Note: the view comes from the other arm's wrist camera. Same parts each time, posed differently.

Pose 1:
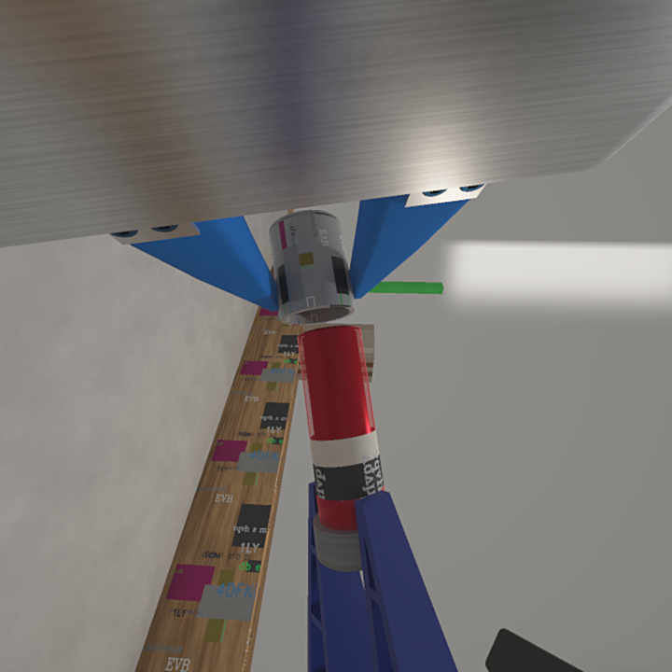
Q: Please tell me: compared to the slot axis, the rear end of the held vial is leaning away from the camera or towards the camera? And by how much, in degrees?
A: Away, 1°
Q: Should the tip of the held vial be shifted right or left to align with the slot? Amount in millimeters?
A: Left, 3.6 mm
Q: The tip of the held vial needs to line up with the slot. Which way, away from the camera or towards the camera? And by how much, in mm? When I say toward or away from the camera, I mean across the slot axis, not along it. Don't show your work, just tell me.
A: Away, 3.0 mm
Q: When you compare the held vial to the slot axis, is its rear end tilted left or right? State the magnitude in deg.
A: Left, 1°

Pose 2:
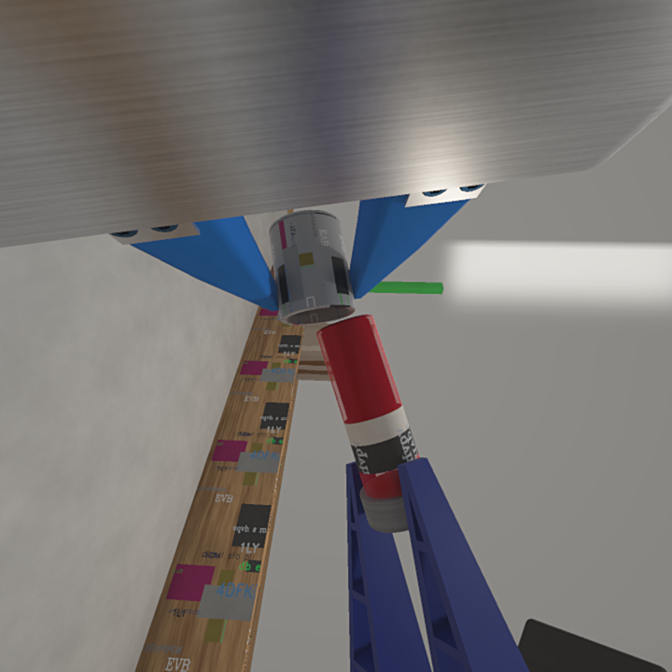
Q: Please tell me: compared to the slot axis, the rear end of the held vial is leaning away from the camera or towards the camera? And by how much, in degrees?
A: Away, 4°
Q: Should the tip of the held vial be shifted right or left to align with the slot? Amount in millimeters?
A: Left, 11.2 mm
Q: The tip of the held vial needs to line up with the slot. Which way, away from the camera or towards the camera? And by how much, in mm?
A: Towards, 7.3 mm
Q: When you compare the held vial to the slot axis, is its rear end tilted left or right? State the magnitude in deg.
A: Right, 9°

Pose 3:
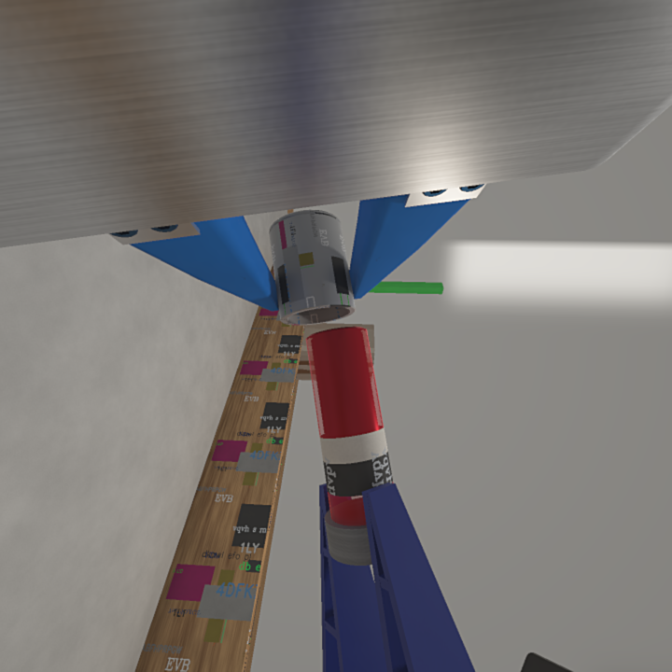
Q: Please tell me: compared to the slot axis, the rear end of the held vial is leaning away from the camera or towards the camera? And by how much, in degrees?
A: 0°
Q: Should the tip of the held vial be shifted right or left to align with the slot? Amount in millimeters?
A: Left, 6.9 mm
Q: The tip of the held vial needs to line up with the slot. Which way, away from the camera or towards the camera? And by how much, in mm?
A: Towards, 2.0 mm
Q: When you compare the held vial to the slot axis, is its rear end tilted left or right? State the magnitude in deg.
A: 0°

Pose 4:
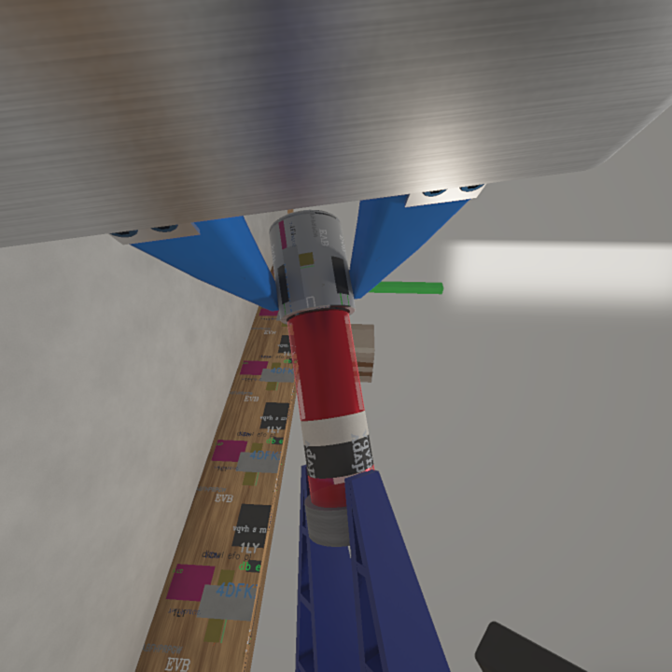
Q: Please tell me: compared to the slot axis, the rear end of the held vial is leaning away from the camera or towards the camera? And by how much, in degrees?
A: 0°
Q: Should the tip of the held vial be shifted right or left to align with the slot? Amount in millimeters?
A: Right, 0.2 mm
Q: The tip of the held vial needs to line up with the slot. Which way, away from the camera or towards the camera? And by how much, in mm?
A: Towards, 0.1 mm
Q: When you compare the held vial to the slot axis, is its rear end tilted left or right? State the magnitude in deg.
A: 0°

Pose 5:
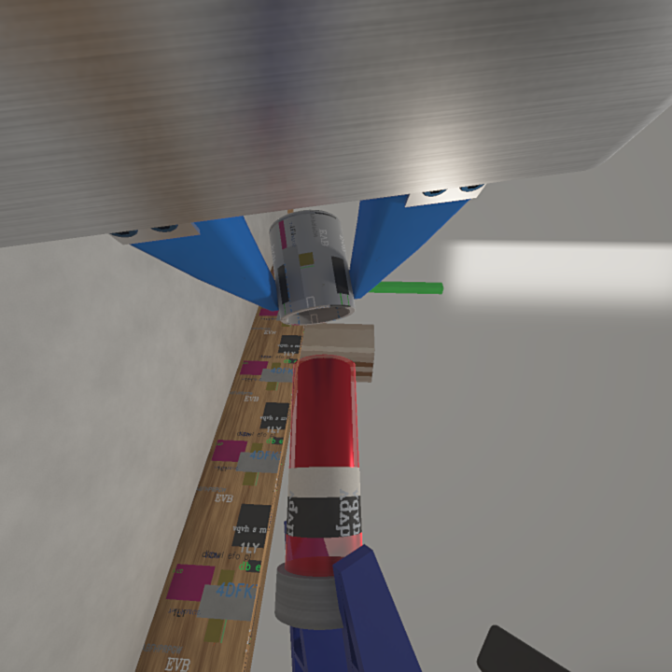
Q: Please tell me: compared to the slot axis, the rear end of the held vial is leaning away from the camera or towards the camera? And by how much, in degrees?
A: Towards, 15°
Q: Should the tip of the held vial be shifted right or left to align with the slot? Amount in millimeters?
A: Right, 0.6 mm
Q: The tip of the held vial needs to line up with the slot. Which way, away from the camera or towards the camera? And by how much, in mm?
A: Towards, 4.2 mm
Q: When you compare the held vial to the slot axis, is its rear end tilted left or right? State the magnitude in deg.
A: Left, 8°
